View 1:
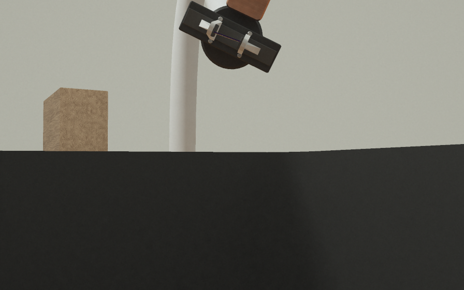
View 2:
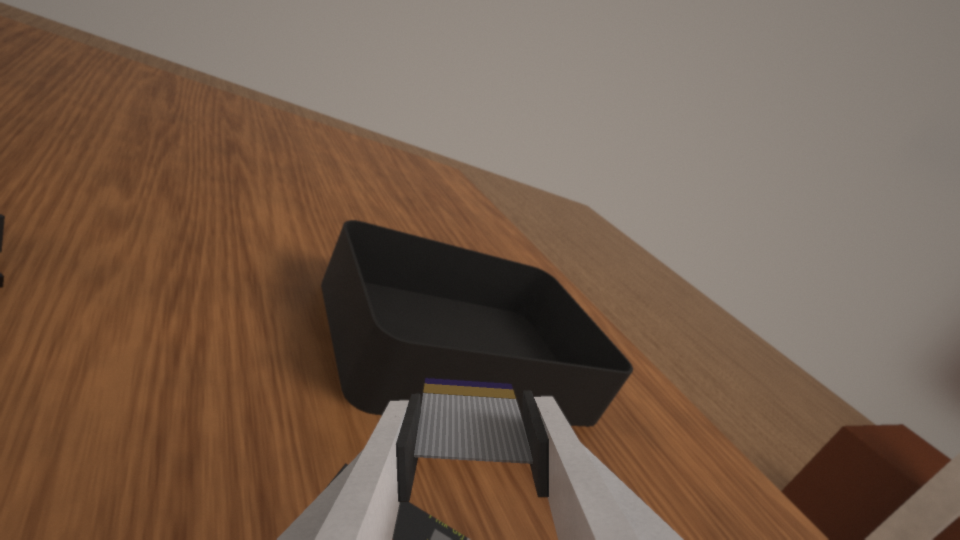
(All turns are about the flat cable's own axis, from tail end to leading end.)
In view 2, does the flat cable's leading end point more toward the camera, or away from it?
Away

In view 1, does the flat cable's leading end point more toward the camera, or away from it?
Toward

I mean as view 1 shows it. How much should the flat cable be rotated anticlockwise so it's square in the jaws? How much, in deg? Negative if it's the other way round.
-6

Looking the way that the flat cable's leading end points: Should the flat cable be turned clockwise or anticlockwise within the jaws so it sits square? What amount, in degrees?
Anticlockwise, 6°
